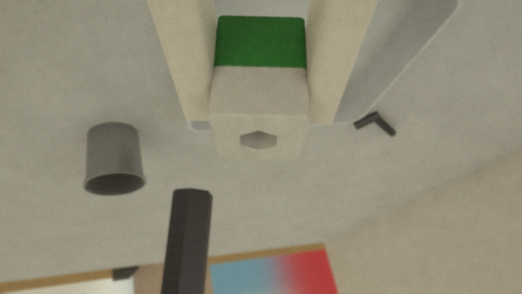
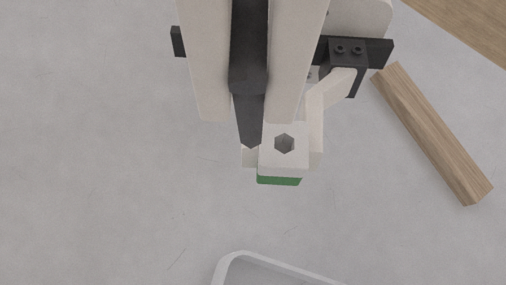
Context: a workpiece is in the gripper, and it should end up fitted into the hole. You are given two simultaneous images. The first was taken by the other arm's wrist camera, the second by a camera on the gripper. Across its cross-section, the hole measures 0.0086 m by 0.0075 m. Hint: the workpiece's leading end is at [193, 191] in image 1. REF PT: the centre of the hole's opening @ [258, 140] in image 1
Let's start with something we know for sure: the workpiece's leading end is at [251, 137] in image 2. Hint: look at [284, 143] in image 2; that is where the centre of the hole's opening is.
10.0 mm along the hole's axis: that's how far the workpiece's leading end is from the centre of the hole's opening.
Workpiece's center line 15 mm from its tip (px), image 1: [185, 272]
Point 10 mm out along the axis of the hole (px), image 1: [257, 188]
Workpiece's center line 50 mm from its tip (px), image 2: [248, 78]
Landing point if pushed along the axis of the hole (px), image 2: [250, 148]
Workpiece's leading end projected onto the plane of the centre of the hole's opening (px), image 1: [198, 145]

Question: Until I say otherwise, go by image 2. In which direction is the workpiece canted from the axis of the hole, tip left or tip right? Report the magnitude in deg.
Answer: Right, 1 degree

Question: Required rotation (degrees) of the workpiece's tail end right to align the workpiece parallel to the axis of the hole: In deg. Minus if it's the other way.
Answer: +1

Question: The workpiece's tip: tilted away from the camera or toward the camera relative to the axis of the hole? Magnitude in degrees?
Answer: Away, 9 degrees

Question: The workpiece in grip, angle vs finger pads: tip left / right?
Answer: Right

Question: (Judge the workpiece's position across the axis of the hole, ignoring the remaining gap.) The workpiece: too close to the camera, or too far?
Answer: Too close
